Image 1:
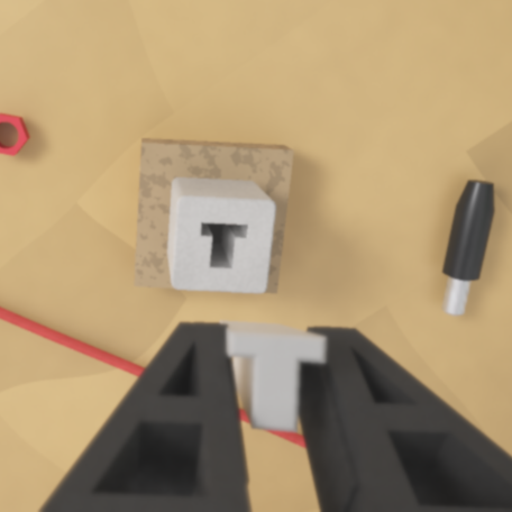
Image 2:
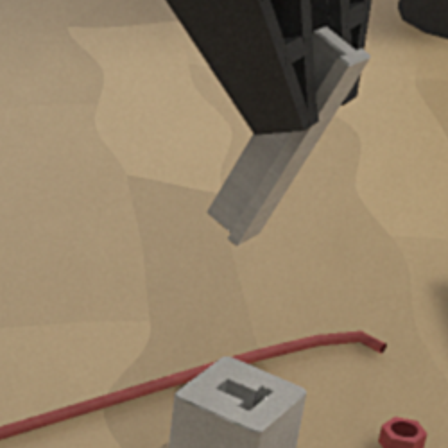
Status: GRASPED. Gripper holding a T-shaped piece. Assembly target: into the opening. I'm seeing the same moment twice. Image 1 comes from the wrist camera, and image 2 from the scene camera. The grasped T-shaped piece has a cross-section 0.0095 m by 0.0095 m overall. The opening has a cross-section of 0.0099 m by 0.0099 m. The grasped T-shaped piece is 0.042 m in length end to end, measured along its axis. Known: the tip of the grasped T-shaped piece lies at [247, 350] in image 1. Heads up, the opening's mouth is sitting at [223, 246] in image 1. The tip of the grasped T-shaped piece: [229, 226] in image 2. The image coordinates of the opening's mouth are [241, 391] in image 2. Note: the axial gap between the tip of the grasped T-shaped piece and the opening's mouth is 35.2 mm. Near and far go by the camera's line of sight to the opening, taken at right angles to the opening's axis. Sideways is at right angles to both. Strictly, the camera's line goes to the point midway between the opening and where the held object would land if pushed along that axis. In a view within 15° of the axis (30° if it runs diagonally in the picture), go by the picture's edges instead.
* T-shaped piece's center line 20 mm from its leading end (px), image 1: [258, 362]
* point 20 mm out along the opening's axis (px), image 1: [236, 275]
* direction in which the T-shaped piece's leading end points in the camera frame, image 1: [0.12, 0.09, 0.99]
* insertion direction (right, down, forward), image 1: [0.02, -0.27, 0.96]
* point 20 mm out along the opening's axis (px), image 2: [254, 307]
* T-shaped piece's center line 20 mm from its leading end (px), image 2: [280, 143]
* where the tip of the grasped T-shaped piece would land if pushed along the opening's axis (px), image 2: [208, 378]
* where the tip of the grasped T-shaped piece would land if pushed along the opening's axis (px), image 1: [221, 281]
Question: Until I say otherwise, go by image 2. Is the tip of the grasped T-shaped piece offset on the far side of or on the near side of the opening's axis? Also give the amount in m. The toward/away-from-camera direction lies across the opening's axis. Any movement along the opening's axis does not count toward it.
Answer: 0.003 m to the far side
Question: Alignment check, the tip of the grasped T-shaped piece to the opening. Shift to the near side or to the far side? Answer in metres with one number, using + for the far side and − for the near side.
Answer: -0.003
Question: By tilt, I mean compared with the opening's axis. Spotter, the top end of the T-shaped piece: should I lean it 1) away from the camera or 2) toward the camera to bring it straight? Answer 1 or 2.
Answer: 1
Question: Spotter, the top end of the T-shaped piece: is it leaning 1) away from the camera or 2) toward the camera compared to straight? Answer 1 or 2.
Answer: 2
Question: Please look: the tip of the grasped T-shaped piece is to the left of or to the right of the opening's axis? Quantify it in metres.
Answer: 0.007 m left
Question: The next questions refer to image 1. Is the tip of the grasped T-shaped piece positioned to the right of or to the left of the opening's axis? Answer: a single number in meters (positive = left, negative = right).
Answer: 0.003
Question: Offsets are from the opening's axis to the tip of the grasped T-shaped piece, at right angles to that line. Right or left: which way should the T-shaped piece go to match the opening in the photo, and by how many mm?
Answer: Right, 3 mm
